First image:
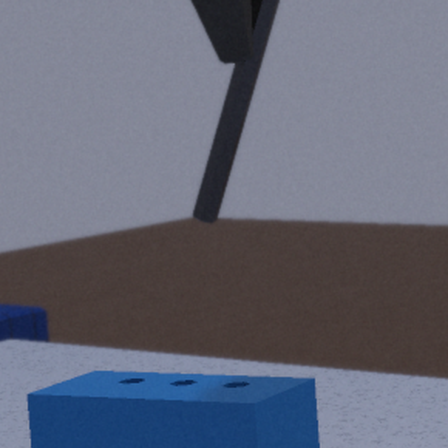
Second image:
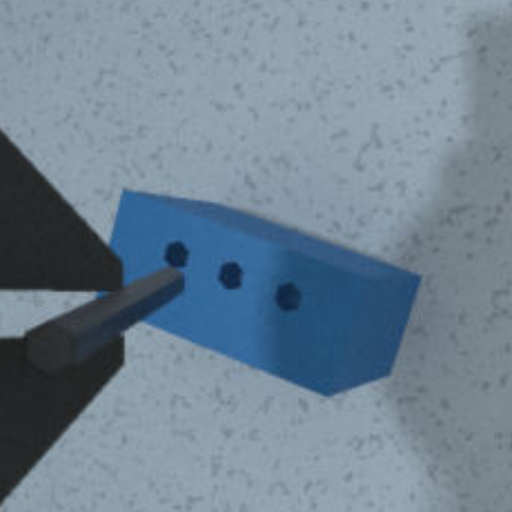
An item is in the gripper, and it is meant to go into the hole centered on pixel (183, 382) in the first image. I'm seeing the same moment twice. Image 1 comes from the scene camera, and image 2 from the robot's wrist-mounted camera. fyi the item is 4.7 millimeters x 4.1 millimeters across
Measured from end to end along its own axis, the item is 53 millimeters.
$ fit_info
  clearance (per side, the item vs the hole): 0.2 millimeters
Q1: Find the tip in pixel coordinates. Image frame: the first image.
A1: (204, 219)
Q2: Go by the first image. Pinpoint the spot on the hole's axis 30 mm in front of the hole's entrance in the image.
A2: (171, 219)
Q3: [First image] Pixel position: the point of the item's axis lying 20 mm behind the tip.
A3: (233, 114)
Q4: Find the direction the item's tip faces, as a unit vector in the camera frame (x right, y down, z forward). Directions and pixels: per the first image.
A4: [-0.29, 0.93, 0.22]
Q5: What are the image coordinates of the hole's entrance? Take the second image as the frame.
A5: (231, 276)
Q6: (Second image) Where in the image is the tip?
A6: (169, 282)
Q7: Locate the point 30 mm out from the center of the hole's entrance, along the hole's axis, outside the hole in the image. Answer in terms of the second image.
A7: (129, 277)
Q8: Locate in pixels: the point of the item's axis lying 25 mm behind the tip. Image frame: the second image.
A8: (128, 304)
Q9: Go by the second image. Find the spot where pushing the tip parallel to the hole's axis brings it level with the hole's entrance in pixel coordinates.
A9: (264, 280)
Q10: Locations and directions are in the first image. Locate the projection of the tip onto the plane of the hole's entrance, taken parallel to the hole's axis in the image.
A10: (216, 382)
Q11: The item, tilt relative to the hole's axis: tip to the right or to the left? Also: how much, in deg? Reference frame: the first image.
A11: 19 degrees left
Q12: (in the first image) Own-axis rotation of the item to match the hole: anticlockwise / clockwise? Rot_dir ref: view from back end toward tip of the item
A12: Clockwise
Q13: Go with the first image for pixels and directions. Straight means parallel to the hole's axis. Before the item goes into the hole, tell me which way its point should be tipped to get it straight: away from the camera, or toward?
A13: Toward
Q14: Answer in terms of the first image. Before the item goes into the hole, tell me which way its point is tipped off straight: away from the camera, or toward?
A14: Away
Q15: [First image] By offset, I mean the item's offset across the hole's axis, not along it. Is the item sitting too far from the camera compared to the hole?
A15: No
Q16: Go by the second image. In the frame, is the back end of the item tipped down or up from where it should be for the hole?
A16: down
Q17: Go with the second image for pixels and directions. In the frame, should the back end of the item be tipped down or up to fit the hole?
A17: up
